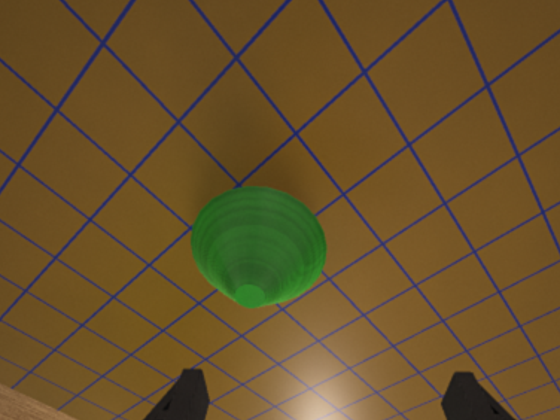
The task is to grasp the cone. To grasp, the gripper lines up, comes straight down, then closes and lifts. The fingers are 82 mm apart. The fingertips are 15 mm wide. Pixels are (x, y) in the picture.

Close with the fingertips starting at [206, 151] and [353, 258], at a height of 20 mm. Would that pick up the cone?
No.
